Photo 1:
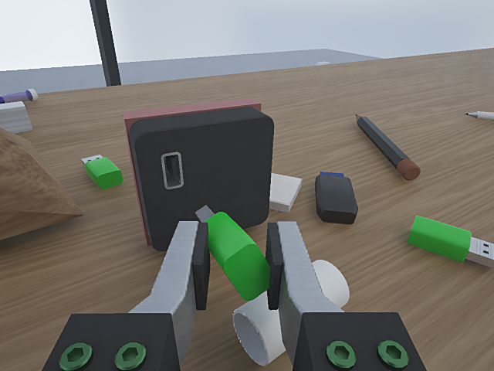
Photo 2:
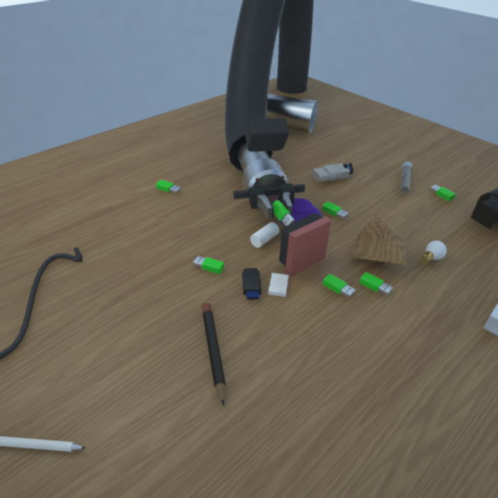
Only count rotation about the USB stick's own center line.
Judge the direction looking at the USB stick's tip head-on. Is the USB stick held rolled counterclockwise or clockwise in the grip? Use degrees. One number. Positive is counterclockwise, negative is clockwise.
-29.1
